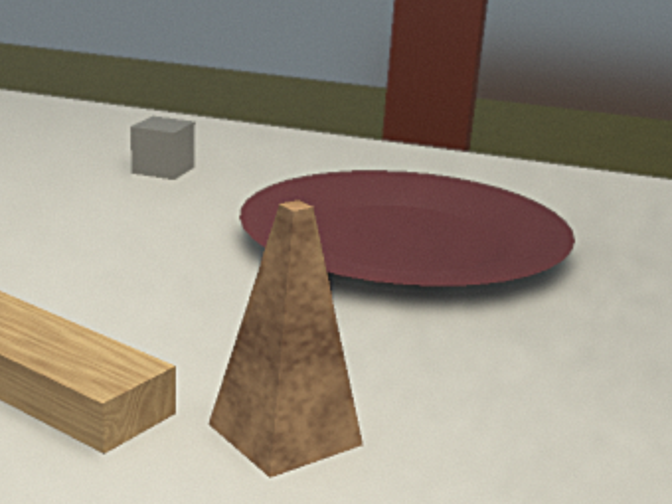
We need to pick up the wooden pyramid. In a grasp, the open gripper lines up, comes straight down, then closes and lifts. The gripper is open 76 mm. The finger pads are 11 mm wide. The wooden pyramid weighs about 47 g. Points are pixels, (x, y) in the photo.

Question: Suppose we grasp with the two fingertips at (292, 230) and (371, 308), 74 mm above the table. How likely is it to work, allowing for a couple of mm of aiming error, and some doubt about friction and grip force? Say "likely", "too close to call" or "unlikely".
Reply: too close to call
